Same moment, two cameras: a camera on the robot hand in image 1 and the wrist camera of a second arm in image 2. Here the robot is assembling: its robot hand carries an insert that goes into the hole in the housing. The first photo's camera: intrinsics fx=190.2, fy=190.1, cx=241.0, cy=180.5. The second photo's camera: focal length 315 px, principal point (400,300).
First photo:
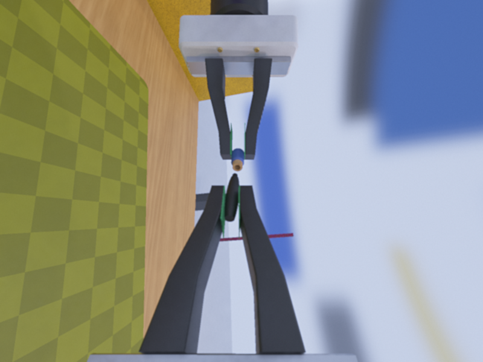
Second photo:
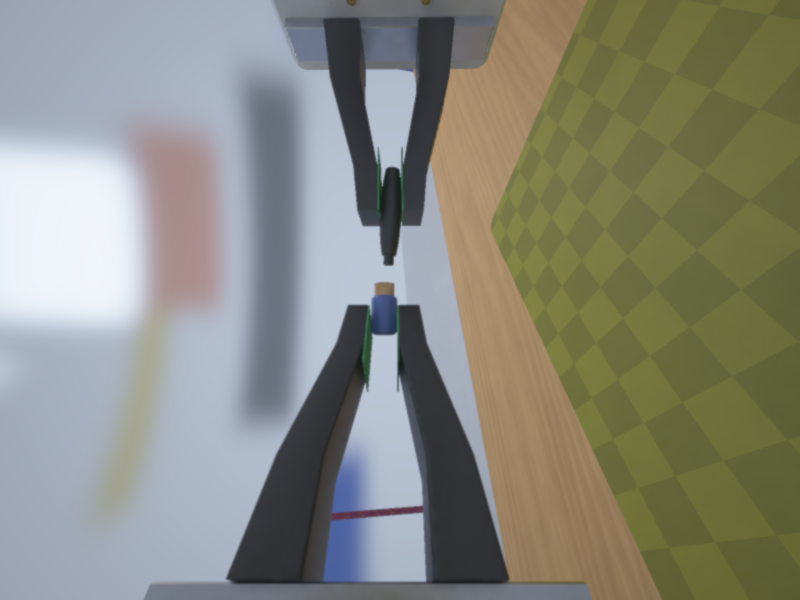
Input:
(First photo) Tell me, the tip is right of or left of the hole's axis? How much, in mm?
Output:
2 mm left
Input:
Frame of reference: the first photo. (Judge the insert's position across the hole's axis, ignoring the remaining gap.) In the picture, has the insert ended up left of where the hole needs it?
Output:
Yes
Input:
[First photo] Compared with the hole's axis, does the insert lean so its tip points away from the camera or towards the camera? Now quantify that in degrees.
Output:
0.6 degrees away
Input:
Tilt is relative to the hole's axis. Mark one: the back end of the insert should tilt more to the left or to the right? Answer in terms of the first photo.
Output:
right
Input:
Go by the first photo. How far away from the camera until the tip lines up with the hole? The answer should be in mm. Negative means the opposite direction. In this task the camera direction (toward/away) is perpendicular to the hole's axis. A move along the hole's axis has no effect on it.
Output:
-1
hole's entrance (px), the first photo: (237,167)
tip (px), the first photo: (235,174)
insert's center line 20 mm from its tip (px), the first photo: (233,191)
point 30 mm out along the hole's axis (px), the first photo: (236,191)
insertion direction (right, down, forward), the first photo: [0.01, -0.67, 0.74]
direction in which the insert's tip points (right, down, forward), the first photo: [0.05, -0.66, 0.75]
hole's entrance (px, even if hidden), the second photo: (384,283)
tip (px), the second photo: (388,265)
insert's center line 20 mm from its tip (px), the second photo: (390,224)
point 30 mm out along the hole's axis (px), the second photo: (384,221)
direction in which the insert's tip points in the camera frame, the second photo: [-0.04, 1.00, -0.08]
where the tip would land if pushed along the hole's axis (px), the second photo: (388,283)
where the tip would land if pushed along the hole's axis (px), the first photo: (235,168)
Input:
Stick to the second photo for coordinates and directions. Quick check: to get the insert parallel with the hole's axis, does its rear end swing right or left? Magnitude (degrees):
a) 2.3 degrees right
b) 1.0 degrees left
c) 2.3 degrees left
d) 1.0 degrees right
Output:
c
